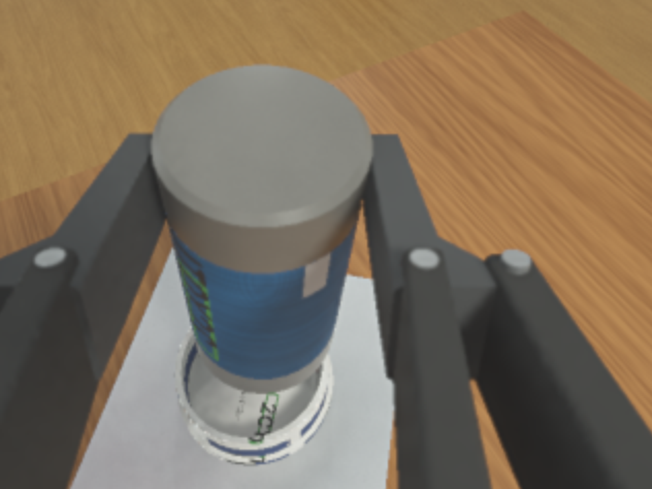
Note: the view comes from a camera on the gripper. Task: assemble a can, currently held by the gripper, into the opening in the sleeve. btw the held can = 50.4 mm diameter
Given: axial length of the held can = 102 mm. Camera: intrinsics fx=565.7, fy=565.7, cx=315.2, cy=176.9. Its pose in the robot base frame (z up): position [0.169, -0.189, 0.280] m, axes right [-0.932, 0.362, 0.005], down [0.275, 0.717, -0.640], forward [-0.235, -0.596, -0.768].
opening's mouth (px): x=252, y=362
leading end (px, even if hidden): x=264, y=326
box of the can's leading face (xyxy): [200, 271, 327, 389]
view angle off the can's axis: 25°
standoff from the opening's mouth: 0.0239 m
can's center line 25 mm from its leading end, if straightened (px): x=259, y=293
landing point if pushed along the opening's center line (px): x=268, y=352

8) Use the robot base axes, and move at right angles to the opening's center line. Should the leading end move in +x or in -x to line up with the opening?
+x

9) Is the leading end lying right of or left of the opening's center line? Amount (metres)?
0.0070 m right

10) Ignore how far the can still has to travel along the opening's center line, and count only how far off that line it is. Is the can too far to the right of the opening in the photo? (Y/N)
Y

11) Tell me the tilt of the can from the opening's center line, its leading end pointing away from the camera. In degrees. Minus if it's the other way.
1

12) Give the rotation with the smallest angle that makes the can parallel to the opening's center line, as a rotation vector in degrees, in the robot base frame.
[1, 3, 0]

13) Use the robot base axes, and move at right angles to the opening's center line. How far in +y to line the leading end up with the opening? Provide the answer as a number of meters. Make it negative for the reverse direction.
0.0016

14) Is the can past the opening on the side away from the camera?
Yes
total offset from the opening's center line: 0.0074 m
